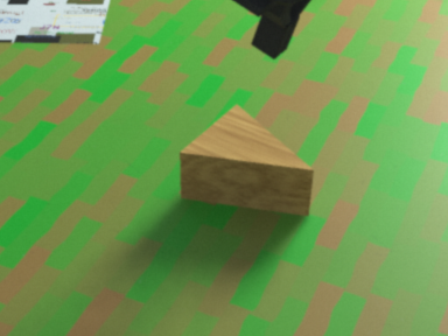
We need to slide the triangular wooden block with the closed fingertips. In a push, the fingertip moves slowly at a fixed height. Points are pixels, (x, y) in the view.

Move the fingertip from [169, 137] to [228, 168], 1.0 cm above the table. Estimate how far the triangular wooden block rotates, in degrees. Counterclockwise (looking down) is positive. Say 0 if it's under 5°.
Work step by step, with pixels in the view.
In the view, it goes mostly right.
The center of mass is at [241, 164]. Projected to the push's height, it's at [241, 175].
The push's line passes through the center of mass.
Pushing right, through the center of mass, slides it with almost no turn.
Answer: 0
